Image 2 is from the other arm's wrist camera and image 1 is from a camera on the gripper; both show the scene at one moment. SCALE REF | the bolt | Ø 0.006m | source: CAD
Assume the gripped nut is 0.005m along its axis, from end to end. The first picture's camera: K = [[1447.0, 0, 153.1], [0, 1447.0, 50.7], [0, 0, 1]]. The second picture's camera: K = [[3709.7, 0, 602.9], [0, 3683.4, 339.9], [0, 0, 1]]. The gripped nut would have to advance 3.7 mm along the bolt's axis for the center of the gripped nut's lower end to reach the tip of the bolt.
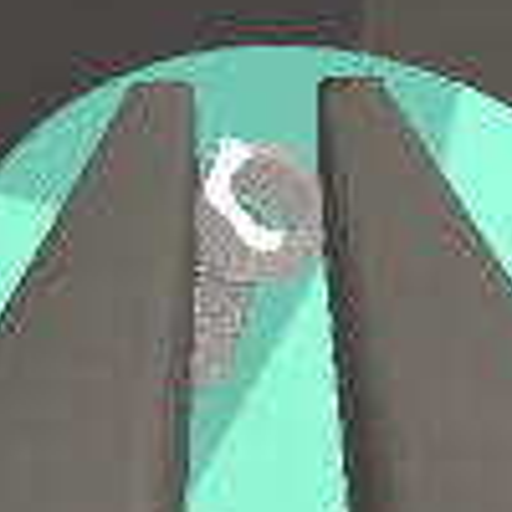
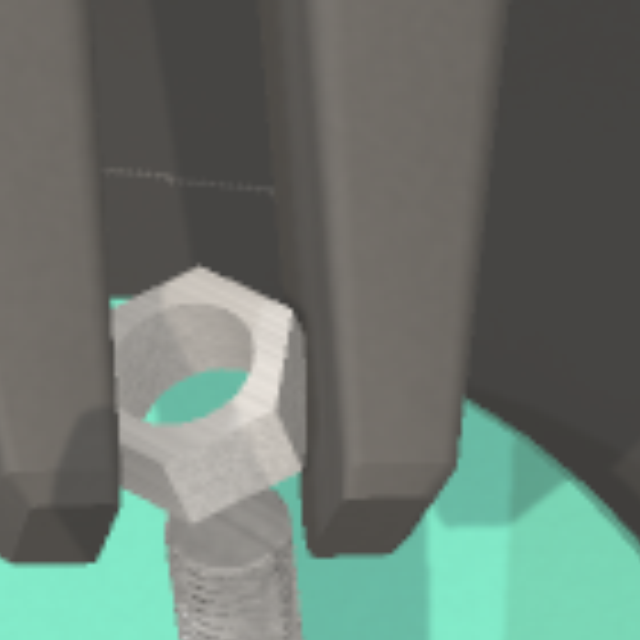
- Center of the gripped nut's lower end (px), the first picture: [247, 230]
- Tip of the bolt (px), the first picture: [237, 228]
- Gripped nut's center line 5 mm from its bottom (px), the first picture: [271, 194]
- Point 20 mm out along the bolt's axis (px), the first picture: [284, 69]
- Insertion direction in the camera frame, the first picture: [-0.12, 0.66, 0.75]
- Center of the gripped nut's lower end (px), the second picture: [211, 428]
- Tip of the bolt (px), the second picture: [227, 521]
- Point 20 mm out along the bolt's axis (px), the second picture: [192, 235]
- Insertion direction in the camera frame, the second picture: [0.00, 0.65, 0.76]
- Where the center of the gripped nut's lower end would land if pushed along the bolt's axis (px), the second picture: [217, 477]
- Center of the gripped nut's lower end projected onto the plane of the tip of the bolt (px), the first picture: [239, 256]

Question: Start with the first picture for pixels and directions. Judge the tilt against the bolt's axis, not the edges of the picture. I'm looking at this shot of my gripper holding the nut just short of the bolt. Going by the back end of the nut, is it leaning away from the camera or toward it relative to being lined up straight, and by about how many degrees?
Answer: Away from the camera, 4°

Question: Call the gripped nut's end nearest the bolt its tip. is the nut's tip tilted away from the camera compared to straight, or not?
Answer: no

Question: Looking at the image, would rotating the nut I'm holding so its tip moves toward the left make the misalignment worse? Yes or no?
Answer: Yes

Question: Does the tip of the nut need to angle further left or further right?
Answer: Further right

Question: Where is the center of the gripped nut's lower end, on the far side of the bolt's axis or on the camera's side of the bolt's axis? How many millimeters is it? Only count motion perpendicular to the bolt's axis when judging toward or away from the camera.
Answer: Camera's side, 2.6 mm

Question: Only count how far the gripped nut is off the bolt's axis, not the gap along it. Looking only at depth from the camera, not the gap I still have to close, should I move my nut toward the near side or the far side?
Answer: Toward the far side.

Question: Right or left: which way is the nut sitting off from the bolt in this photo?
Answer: right

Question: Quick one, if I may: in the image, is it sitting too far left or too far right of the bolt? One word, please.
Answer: right
